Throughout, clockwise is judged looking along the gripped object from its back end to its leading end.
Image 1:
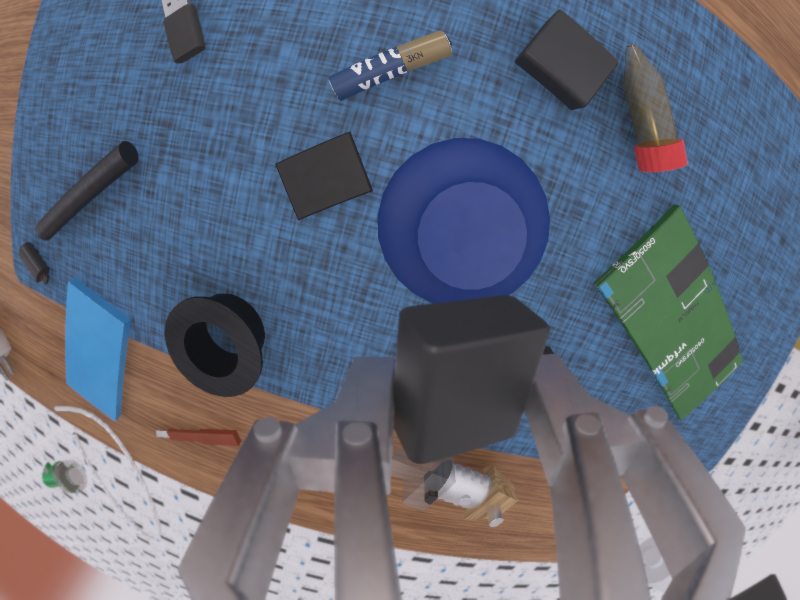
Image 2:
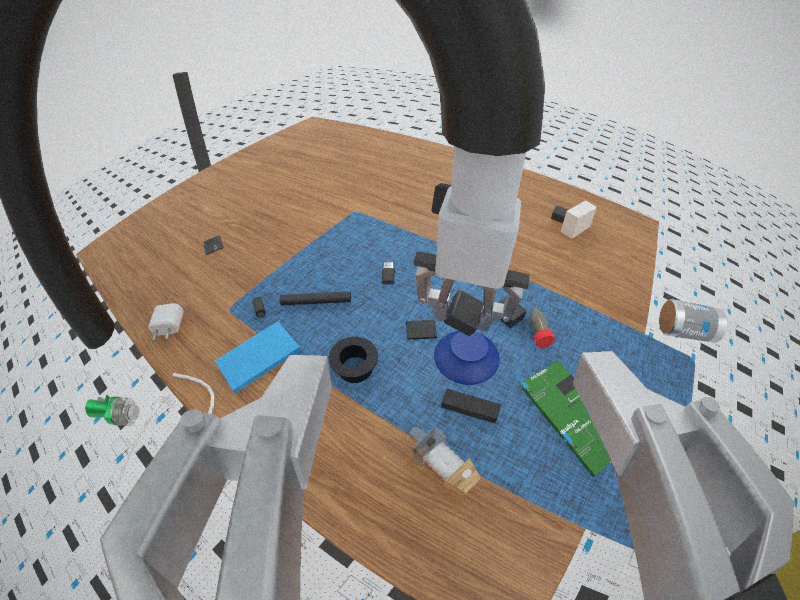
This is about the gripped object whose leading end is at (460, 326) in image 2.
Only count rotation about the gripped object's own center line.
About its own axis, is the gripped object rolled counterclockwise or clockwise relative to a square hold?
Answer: counterclockwise
